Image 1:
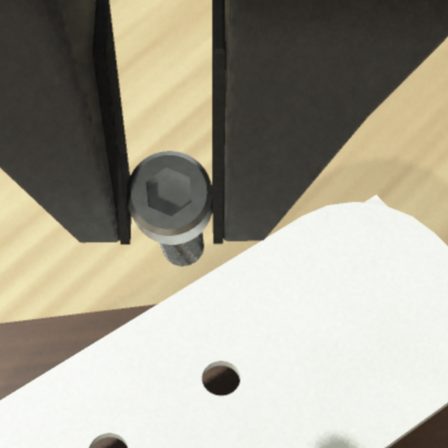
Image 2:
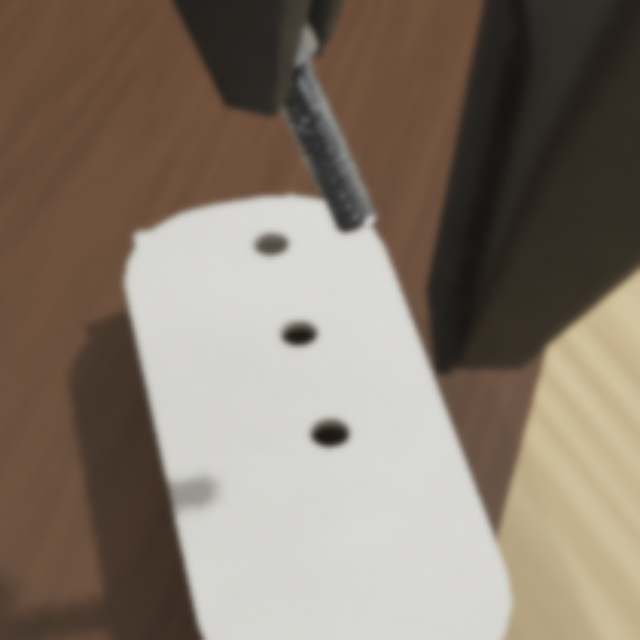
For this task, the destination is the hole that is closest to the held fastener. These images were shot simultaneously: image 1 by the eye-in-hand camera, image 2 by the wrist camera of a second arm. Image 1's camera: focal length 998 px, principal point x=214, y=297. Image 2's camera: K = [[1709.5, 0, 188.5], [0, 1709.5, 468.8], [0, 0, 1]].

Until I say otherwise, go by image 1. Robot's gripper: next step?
Tilt the held fastener's top 23.2° farther from the camera, pivoting on its bottom. Shift the held fastener 5.4 mm right and 1.8 mm closer to the camera. Then guide it straight in.
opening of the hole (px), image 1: x=221, y=378
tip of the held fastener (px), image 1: x=183, y=246
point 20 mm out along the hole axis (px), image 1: x=221, y=320
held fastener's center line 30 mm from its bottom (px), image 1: x=170, y=196
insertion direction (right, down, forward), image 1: [0.00, 0.51, 0.86]
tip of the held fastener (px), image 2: x=355, y=222
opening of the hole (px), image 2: x=329, y=432
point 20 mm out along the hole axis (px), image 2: x=329, y=339
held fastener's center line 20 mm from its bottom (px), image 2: x=302, y=99
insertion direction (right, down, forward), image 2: [0.06, 0.67, 0.74]
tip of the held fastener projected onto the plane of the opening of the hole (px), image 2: x=353, y=412
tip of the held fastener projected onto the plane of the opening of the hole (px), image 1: x=189, y=369
